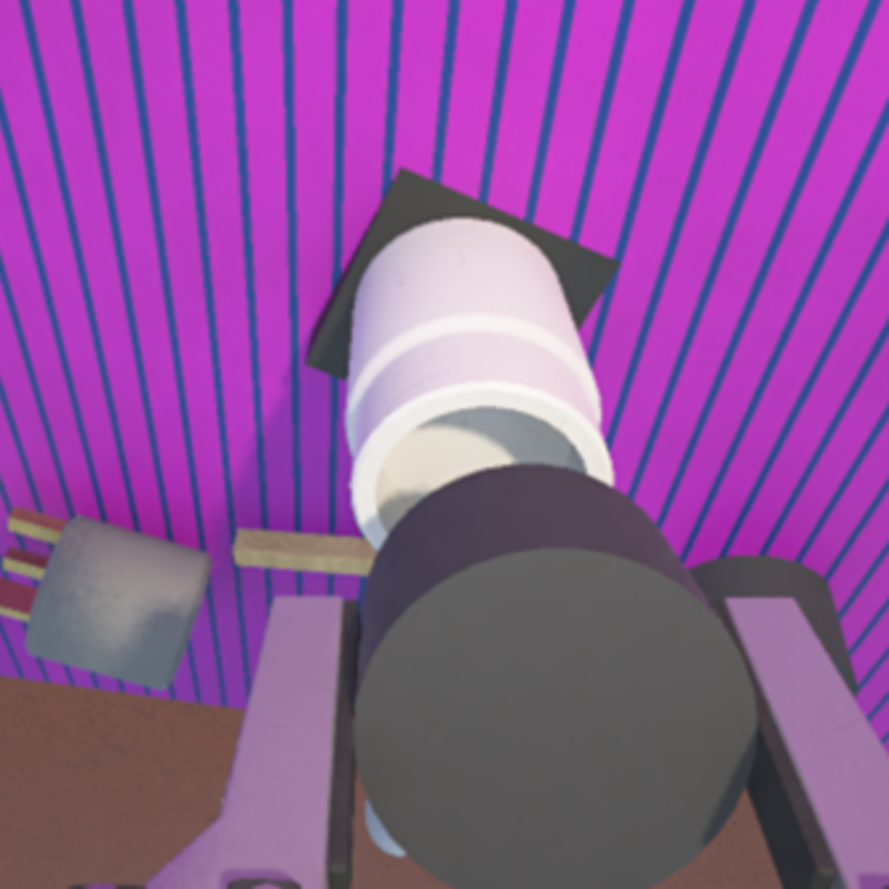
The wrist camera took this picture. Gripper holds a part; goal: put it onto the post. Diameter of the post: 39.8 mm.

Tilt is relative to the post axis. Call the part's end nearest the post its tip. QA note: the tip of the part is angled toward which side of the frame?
Left
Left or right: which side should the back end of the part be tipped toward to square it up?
Left
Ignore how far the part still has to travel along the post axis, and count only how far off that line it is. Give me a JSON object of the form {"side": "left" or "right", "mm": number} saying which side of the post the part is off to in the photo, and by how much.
{"side": "right", "mm": 3}
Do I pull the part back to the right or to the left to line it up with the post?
left
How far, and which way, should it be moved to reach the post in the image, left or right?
3 mm left
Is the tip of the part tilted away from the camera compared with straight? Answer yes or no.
yes
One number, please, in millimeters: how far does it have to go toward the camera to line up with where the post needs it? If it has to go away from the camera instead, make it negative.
+8 mm
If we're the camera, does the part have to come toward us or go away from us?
toward us
